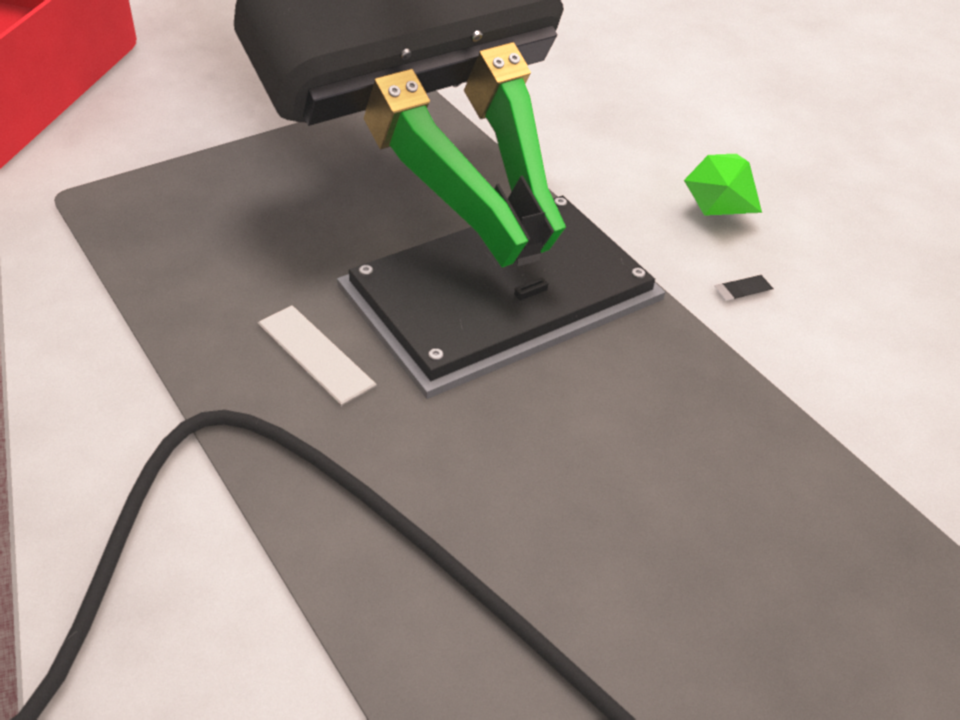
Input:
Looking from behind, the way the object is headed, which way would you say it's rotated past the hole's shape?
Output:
Clockwise.
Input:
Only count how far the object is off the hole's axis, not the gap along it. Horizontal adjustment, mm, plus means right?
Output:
2.5 mm
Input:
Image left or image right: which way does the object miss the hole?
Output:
Image left
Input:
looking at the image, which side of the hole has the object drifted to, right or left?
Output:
left
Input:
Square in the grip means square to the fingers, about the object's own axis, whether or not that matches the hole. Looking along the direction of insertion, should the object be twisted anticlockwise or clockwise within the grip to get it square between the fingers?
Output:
anticlockwise
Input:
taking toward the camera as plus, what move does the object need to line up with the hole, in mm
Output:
+2.9 mm
